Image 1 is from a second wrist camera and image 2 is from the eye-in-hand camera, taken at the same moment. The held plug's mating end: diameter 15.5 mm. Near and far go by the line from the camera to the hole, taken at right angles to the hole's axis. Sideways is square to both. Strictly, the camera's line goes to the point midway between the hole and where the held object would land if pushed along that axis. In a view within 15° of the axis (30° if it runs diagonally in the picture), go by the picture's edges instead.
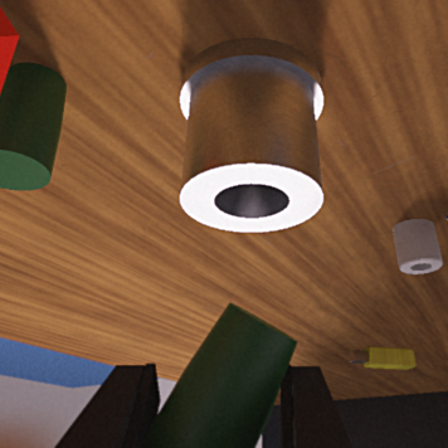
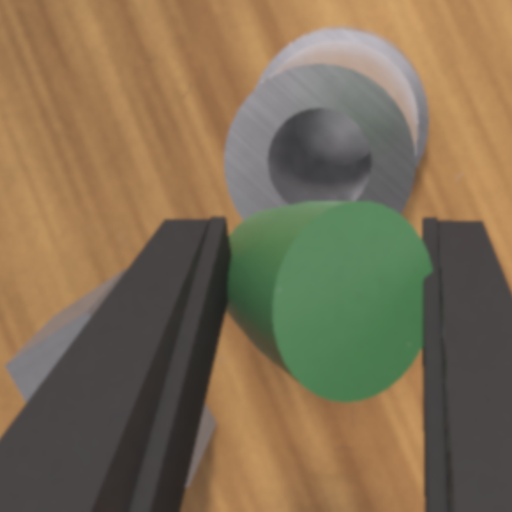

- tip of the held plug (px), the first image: (263, 321)
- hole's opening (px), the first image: (252, 202)
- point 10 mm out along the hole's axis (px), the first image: (251, 247)
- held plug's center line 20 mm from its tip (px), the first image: (202, 439)
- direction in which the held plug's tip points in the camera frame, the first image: [0.48, -0.84, 0.26]
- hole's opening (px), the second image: (319, 161)
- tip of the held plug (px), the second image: (271, 268)
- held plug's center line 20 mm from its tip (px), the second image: (338, 291)
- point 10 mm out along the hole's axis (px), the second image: (309, 182)
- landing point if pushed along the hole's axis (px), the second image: (305, 195)
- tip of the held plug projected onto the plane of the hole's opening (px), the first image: (261, 189)

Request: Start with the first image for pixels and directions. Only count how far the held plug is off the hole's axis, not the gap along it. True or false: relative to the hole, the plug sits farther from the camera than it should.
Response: False

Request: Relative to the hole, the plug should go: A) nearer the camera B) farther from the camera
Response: B

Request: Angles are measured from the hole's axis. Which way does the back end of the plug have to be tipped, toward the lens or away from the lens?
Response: Toward the lens

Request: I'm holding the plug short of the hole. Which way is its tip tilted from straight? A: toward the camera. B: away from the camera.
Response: A

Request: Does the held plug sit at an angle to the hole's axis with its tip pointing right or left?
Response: right

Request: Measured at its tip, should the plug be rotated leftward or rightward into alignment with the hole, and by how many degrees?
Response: Leftward, 29°

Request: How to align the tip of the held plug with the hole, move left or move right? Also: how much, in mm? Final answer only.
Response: left, 2.0 mm
